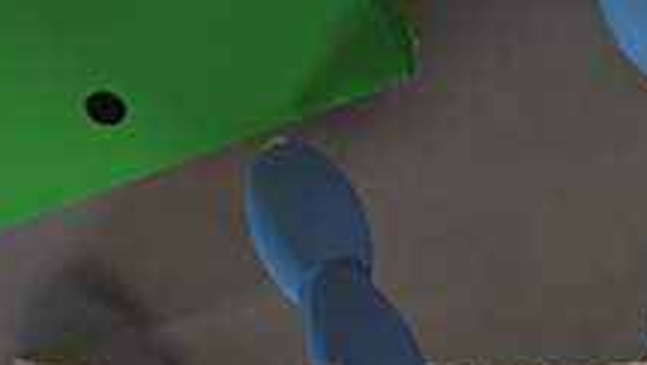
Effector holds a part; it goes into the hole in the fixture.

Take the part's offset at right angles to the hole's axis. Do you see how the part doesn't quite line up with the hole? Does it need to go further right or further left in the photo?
It needs to go further left.
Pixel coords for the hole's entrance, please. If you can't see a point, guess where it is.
(105, 108)
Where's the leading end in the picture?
(275, 143)
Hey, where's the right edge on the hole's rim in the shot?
(126, 113)
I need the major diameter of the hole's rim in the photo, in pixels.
42 px
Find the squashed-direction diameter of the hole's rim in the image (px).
33 px
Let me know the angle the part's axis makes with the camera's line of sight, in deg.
41°
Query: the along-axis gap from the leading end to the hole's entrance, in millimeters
4.1 mm
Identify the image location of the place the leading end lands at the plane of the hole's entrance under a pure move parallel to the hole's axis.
(276, 129)
